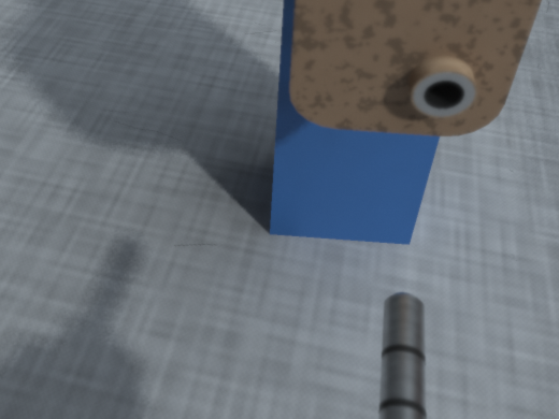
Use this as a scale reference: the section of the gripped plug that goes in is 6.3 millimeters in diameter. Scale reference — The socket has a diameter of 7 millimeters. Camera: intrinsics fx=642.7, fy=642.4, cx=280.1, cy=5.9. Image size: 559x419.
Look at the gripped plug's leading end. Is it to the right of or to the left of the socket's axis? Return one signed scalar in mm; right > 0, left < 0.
-11.6
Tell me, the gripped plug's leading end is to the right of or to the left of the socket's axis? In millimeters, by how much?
Left, 11.6 mm
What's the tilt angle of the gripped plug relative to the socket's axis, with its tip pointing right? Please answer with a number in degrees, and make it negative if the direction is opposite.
+6
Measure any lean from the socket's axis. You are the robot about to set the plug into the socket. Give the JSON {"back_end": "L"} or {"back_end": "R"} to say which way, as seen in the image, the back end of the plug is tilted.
{"back_end": "L"}
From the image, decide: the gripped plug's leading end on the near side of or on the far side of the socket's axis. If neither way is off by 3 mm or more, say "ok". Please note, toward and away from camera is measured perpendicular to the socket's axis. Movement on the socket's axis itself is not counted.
Far side
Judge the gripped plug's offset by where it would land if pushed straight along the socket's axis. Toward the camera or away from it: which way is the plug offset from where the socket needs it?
Away
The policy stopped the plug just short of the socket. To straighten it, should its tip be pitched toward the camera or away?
Its tip should be pitched toward the camera.
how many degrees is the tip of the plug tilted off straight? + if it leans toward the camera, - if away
-4°
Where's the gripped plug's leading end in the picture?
(404, 300)
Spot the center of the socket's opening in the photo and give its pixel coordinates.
(443, 95)
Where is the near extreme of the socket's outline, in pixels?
(442, 80)
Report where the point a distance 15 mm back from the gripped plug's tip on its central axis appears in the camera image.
(402, 398)
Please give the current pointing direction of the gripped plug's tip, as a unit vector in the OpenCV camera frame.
[0.17, -0.55, 0.82]
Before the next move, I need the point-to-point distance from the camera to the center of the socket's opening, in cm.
11.7 cm
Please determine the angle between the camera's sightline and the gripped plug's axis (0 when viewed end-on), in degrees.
58°
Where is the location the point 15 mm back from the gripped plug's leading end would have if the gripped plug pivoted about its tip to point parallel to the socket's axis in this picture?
(415, 402)
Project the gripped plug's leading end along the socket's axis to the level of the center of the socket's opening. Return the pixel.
(390, 166)
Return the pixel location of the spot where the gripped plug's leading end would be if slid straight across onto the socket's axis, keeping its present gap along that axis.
(472, 229)
